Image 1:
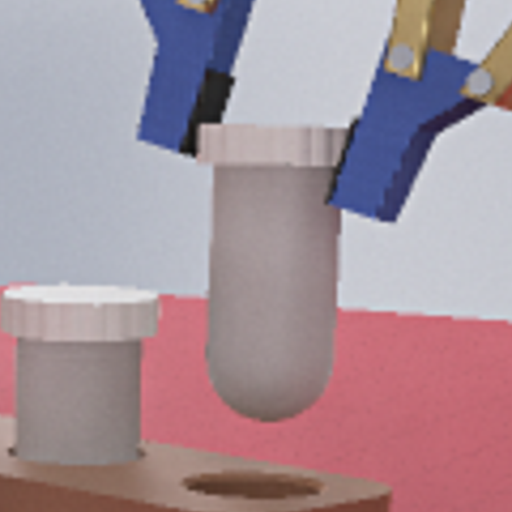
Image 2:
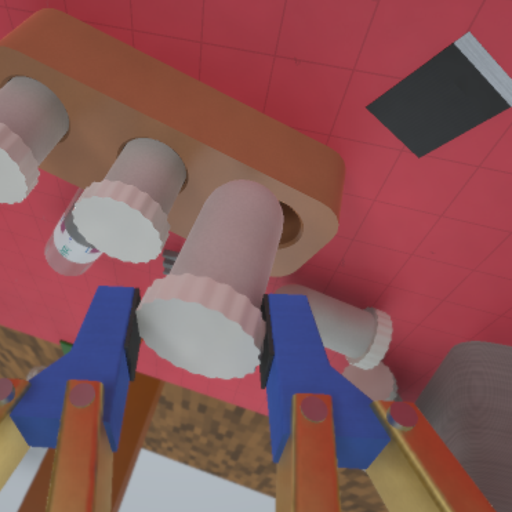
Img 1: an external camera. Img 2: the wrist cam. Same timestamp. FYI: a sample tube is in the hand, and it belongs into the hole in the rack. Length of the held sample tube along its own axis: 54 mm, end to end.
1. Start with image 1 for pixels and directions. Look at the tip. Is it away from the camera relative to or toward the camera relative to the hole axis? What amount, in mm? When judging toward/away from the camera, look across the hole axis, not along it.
Away, 20.8 mm
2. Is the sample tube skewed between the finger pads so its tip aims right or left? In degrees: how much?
Right, 16°
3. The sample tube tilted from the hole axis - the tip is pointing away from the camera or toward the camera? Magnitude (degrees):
Toward, 5°
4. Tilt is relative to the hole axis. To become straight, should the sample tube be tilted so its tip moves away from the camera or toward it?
It should be tilted so its tip moves away from the camera.
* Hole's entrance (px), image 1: (253, 485)
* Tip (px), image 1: (267, 420)
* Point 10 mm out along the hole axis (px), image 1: (255, 430)
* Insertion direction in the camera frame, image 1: [-0.01, 0.98, 0.21]
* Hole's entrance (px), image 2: (265, 224)
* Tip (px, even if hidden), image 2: (250, 196)
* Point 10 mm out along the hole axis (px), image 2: (259, 245)
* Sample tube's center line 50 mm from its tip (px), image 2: (200, 328)
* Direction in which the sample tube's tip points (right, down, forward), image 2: [0.34, -0.68, 0.65]
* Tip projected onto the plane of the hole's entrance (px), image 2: (256, 179)
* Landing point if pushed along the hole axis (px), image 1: (265, 465)
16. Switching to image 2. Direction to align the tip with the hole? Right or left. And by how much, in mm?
Right, 7.0 mm
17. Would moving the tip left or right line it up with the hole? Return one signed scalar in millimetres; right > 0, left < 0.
+7.0
